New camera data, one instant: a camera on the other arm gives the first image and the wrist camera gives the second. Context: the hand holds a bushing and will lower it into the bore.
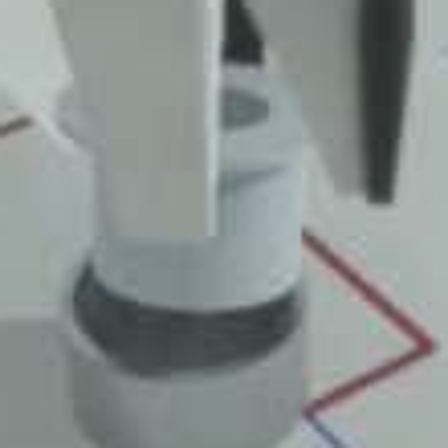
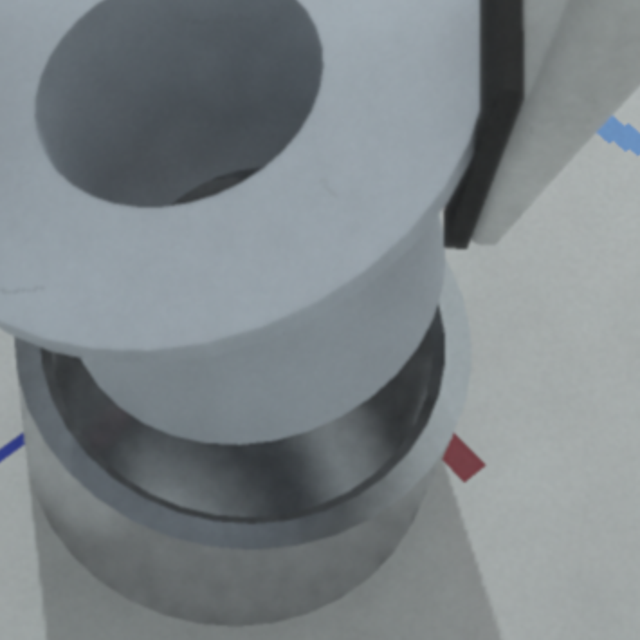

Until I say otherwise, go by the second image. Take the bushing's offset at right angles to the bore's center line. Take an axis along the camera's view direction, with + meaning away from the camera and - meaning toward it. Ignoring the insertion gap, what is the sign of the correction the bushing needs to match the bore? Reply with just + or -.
-

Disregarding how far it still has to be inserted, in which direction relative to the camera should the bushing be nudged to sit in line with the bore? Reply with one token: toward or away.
toward

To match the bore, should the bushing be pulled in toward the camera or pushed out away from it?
Pulled in

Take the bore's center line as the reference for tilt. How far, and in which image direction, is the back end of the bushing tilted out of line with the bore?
16.4° to the left

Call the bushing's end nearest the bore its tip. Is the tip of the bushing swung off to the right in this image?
Yes.
